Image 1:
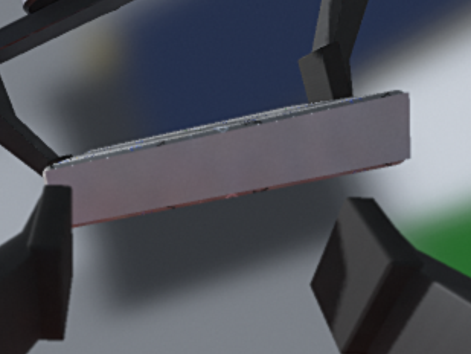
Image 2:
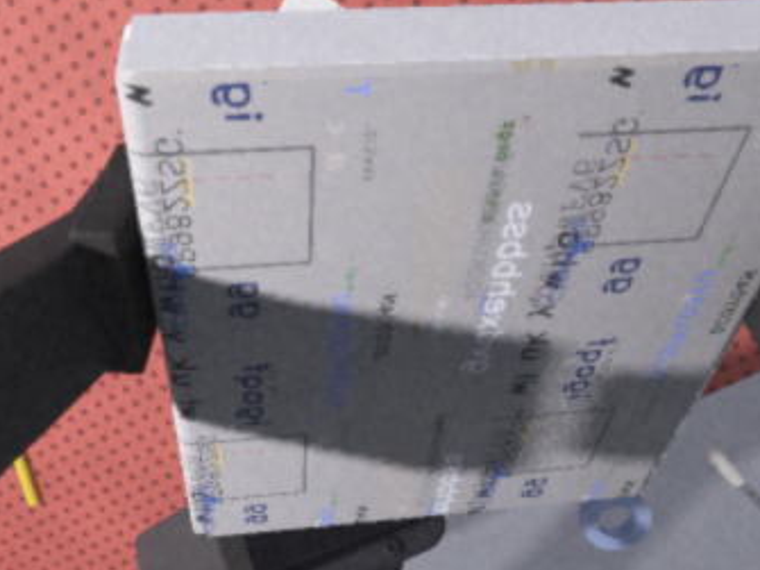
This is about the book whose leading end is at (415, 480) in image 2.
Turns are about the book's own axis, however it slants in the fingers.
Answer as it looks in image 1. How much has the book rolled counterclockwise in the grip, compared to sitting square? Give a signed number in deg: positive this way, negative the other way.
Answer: -9.6

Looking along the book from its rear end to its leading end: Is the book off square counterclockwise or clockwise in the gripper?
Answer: Counterclockwise

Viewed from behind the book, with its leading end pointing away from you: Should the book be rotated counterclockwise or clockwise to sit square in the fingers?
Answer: Clockwise
